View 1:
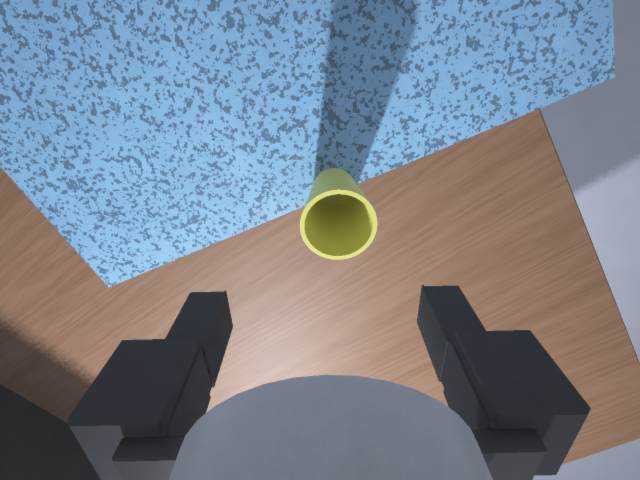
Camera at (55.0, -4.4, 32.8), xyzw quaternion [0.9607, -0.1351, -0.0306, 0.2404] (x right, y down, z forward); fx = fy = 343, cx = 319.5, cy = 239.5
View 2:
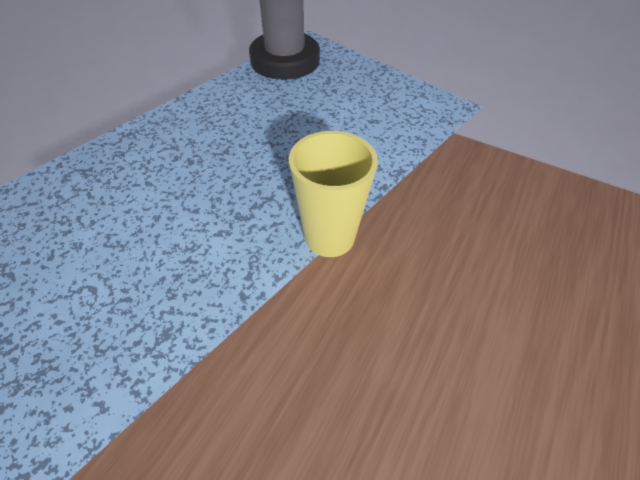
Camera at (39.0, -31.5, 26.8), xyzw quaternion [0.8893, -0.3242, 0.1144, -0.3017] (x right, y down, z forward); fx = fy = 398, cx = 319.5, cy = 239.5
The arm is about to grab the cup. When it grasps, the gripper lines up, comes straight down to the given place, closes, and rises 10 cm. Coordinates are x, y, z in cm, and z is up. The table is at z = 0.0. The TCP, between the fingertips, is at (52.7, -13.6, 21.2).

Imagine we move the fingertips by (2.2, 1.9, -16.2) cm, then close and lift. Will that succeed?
No
